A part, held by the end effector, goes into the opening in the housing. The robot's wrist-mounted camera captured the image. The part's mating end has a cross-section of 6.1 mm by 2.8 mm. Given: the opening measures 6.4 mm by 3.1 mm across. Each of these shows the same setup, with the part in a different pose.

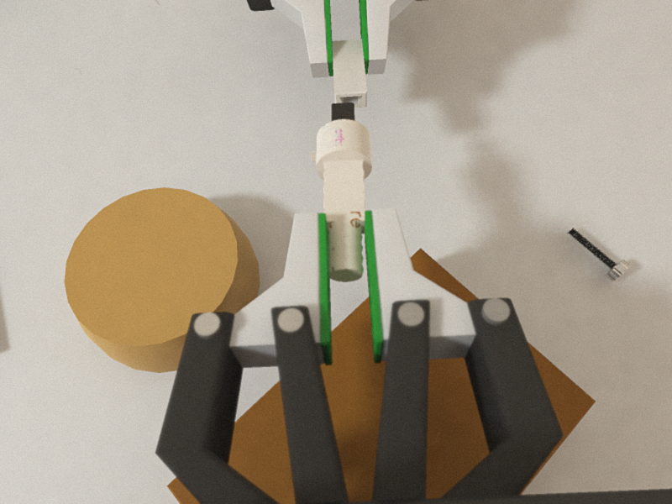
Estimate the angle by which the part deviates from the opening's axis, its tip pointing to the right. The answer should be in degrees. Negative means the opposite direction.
2
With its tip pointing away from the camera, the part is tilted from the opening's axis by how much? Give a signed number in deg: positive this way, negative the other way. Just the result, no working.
1
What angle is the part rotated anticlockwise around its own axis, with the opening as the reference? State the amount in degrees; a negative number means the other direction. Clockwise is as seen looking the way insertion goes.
0
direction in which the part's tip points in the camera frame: [0.00, -0.84, 0.55]
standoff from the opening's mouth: 6.1 mm

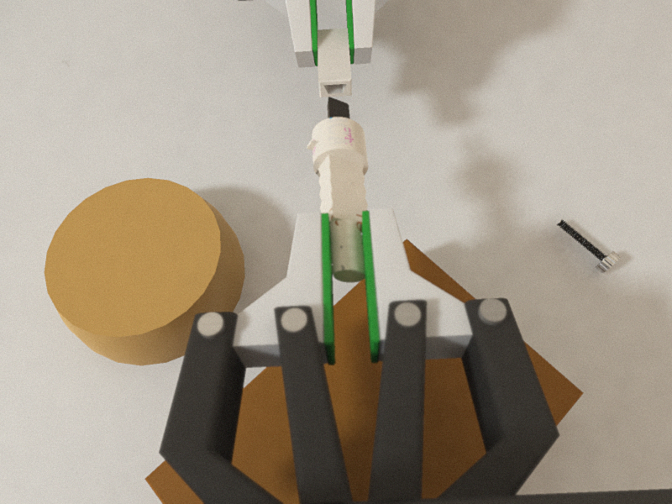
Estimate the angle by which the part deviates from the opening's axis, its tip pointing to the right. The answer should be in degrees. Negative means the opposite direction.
-1
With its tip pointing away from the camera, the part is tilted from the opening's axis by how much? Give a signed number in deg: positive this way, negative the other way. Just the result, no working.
-2
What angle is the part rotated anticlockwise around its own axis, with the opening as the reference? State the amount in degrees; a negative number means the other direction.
-30
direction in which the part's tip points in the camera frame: [-0.05, -0.85, 0.53]
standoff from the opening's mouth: 7.6 mm

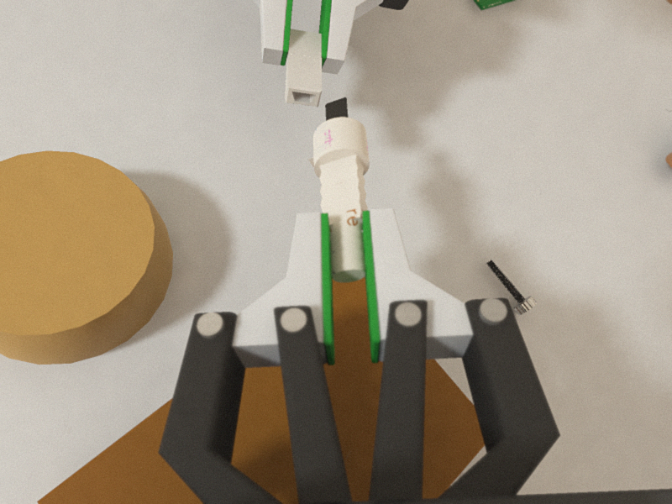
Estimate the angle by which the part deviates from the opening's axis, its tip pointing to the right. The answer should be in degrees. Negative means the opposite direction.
-1
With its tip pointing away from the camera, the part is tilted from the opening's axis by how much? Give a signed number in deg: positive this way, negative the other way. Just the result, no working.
1
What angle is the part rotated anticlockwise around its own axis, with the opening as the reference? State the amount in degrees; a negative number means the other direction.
34
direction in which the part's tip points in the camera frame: [-0.04, -0.85, 0.53]
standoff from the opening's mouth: 0.4 mm

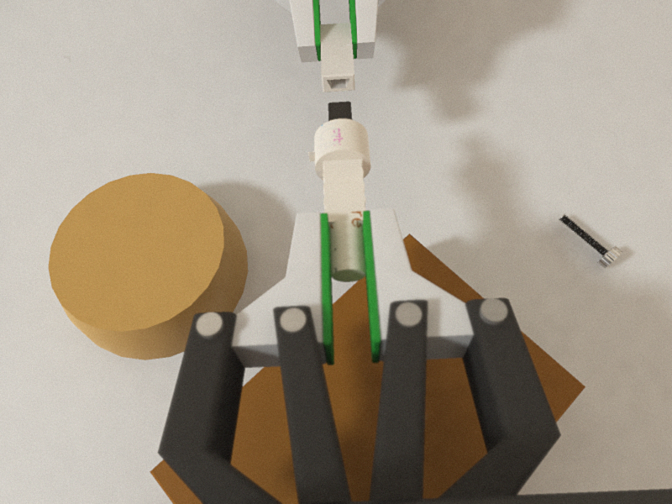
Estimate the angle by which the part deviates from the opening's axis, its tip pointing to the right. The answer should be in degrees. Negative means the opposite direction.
0
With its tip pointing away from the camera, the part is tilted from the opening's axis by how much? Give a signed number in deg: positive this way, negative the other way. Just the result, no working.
0
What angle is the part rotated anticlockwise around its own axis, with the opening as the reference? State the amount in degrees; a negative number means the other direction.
0
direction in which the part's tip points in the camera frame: [-0.03, -0.84, 0.54]
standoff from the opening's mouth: 8.8 mm

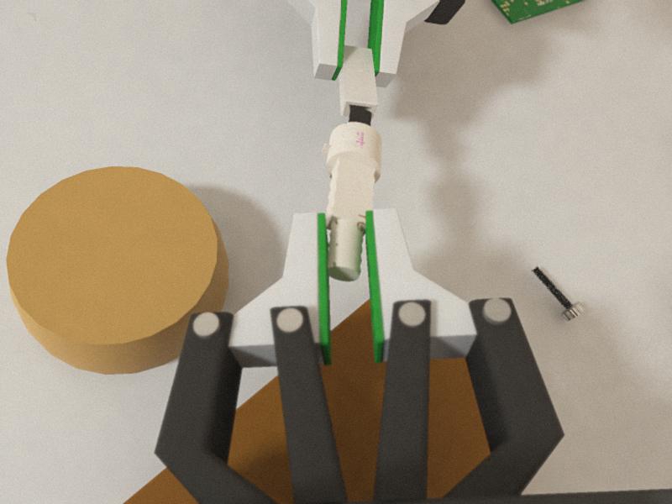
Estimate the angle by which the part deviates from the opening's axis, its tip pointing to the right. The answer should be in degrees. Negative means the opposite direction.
7
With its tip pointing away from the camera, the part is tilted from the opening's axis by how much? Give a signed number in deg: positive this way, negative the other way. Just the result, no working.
3
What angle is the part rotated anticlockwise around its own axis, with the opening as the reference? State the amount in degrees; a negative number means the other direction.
-9
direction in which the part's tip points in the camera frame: [0.09, -0.81, 0.58]
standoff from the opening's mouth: 0.5 mm
